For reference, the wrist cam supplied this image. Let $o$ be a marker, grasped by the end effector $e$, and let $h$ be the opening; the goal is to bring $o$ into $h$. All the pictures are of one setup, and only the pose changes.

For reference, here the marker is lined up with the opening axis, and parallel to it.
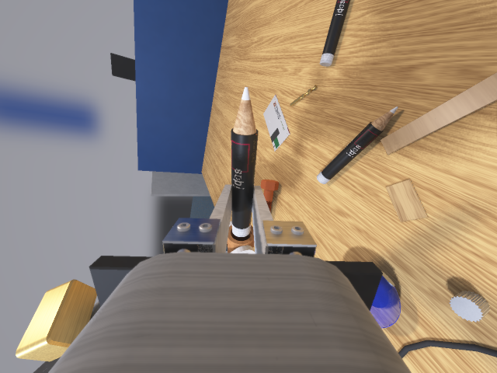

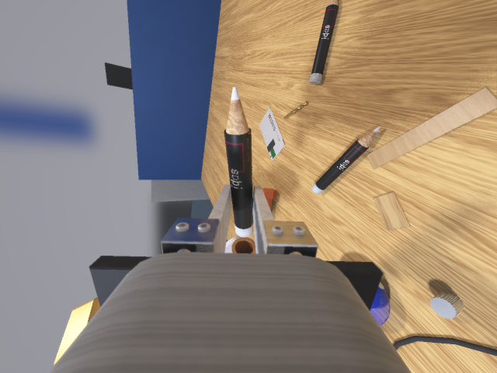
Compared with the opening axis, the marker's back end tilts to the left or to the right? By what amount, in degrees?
left, 3°
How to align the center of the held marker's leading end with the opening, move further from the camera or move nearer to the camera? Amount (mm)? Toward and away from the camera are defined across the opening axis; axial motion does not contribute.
further, 3.3 mm
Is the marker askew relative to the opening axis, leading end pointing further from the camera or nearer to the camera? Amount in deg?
0°
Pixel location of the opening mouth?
(244, 247)

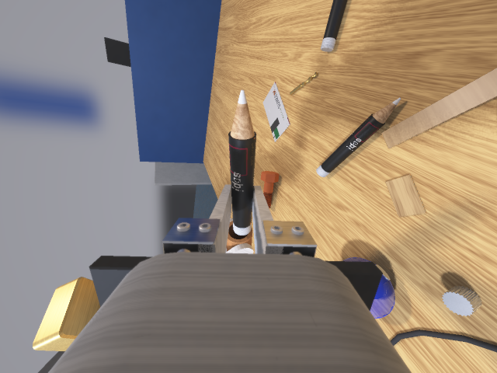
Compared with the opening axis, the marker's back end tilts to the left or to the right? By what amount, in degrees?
0°
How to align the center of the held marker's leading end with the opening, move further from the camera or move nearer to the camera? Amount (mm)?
further, 0.2 mm
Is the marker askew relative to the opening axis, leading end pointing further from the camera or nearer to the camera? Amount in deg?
0°
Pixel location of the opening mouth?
(238, 230)

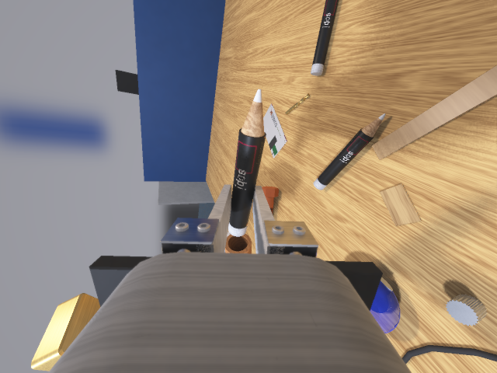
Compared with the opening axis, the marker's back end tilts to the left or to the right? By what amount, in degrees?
right, 8°
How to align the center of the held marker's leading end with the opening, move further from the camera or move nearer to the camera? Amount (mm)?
nearer, 1.7 mm
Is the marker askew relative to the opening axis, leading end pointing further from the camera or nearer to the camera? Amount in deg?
further, 3°
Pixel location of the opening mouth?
(238, 242)

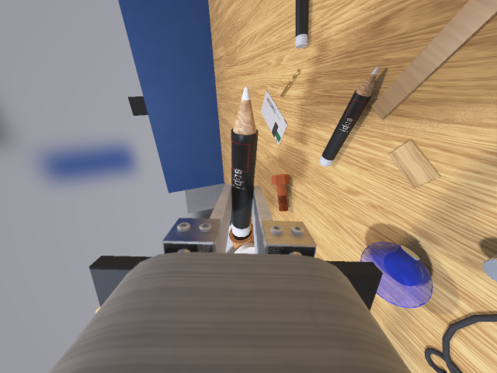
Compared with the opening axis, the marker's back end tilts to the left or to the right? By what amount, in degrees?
right, 15°
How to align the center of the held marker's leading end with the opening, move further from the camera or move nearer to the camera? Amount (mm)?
further, 5.3 mm
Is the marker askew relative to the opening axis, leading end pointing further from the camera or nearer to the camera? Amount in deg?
further, 5°
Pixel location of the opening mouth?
(242, 231)
